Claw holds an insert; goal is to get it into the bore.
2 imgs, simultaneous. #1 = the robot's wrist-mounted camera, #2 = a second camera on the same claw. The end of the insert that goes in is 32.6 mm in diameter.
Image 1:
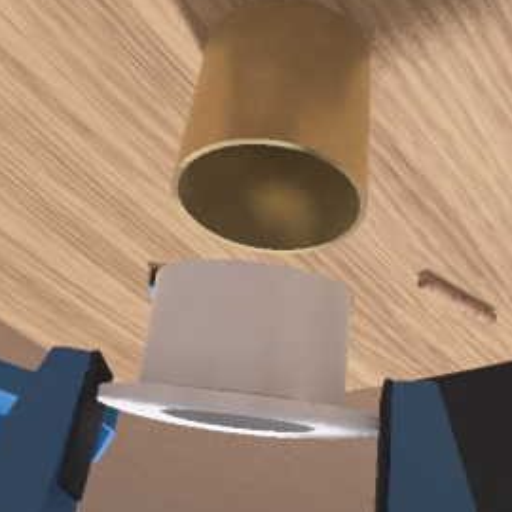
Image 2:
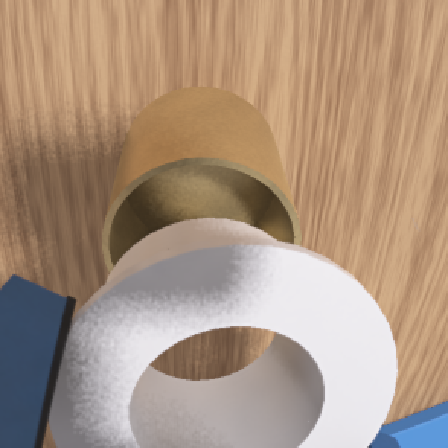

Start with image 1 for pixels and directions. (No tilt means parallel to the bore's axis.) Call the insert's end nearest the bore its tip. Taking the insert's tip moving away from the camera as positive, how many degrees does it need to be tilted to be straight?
12°
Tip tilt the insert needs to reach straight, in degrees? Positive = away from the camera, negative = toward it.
+12°
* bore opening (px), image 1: [268, 202]
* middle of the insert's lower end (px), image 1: [253, 290]
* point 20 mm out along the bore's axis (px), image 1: [254, 299]
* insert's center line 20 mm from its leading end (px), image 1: [239, 407]
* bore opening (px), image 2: [201, 248]
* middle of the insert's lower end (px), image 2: [204, 317]
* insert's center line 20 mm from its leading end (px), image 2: [225, 398]
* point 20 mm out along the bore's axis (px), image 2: [203, 322]
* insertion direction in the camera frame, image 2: [-0.02, -0.65, 0.76]
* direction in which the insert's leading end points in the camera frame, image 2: [-0.14, -0.50, 0.85]
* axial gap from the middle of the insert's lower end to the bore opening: 18.5 mm
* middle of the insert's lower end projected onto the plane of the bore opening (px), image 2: [203, 249]
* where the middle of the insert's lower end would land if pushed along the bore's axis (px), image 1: [266, 202]
